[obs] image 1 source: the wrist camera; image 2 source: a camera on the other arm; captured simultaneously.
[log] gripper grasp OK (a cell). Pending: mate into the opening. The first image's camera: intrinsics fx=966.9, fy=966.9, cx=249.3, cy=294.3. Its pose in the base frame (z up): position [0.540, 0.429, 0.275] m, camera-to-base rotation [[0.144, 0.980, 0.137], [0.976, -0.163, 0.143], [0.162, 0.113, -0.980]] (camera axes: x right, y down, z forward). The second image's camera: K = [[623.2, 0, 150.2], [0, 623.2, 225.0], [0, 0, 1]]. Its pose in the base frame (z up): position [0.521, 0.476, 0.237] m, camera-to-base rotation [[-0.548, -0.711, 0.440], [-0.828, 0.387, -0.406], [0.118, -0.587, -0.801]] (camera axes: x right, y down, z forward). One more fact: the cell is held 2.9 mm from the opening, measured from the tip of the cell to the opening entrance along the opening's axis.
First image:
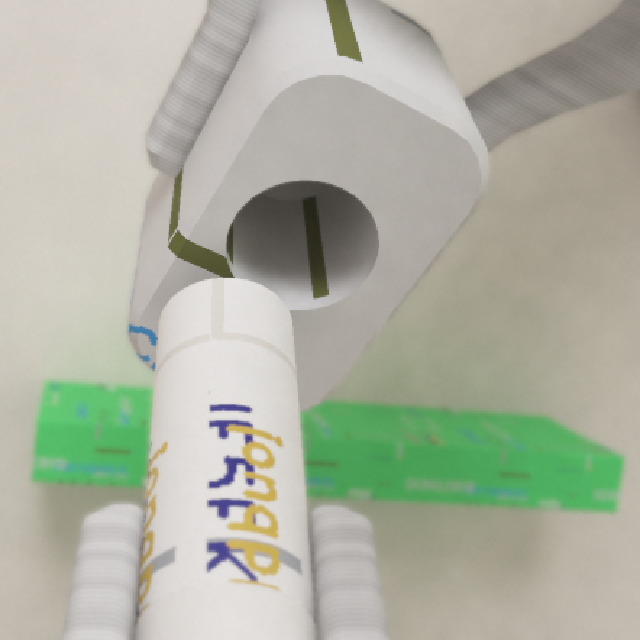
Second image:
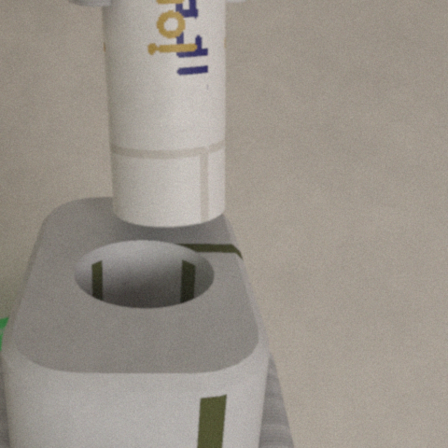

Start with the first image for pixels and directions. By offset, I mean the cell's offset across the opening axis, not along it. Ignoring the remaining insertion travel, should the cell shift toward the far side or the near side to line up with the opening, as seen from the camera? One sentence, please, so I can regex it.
It should shift toward the near side.
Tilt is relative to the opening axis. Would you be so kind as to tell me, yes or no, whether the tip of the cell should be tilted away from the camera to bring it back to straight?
Yes
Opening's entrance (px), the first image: (302,248)
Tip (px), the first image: (225,326)
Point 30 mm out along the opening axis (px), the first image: (323,451)
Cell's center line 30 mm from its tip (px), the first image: (225,571)
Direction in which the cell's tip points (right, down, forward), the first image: [-0.02, -0.66, 0.76]
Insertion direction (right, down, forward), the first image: [-0.01, -0.58, 0.82]
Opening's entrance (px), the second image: (144,270)
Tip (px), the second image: (169,210)
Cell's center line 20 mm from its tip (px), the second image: (164,49)
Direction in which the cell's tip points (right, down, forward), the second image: [0.04, 0.94, 0.34]
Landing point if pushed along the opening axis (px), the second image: (168,230)
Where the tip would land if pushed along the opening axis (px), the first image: (226,310)
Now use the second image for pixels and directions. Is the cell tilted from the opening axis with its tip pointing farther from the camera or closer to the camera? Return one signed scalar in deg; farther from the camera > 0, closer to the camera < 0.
-5
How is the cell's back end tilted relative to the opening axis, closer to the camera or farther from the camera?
Farther
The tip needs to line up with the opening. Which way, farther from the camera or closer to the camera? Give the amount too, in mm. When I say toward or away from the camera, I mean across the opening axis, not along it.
Closer, 11.0 mm
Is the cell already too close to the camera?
No
